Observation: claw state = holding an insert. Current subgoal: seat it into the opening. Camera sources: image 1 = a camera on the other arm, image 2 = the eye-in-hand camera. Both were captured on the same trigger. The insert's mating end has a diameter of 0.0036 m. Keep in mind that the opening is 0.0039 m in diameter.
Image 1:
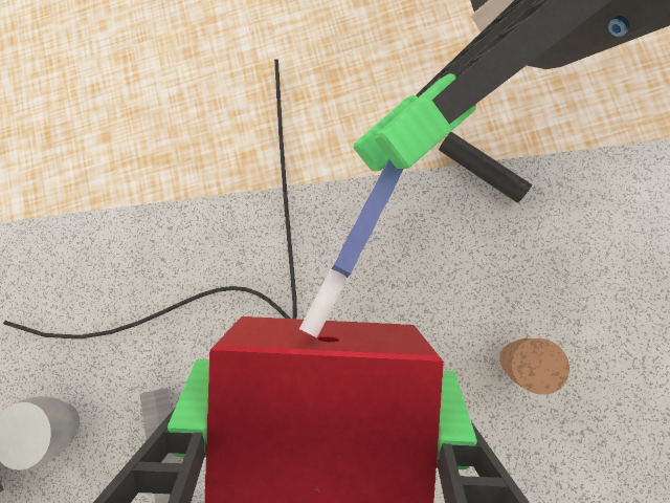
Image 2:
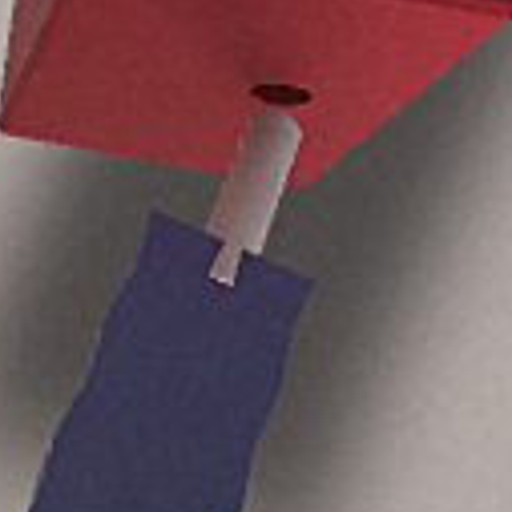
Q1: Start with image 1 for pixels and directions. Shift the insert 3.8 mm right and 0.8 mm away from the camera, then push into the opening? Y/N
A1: No. Swing the insert's back end 25 degrees left and 19 degrees toward the camera, pivoting on its tip. Then make that move, and guide it straight in.
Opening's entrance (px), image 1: (328, 339)
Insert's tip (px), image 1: (307, 333)
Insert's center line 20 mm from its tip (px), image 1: (356, 239)
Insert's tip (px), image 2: (274, 129)
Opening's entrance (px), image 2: (279, 95)
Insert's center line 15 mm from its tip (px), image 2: (213, 293)
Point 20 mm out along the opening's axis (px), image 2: (250, 407)
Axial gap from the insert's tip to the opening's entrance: 1.0 mm
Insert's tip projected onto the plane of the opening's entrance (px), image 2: (276, 114)
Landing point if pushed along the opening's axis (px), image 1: (307, 339)
